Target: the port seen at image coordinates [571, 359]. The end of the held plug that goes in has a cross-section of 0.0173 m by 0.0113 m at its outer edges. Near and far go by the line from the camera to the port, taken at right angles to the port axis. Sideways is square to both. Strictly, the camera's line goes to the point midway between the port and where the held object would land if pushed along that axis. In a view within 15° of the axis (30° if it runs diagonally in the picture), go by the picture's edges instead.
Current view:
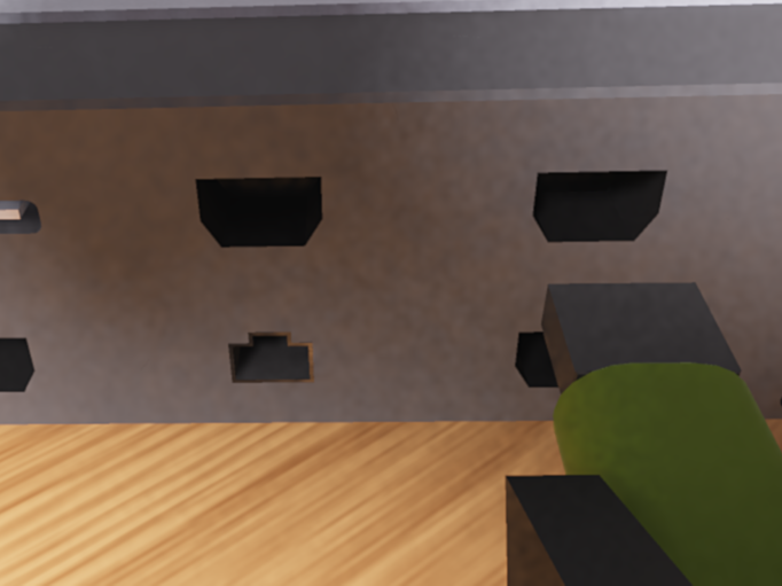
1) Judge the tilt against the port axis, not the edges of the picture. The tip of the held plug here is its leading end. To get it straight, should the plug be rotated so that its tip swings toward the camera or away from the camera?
Away from the camera

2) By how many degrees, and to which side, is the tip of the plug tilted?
3° to the right

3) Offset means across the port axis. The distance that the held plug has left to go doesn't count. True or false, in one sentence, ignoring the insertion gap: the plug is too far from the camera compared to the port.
False, it is not too far from the camera.

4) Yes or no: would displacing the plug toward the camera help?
No

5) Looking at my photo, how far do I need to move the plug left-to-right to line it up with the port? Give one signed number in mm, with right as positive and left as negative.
-7 mm

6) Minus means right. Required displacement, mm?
7 mm

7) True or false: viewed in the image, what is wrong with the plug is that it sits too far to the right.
True
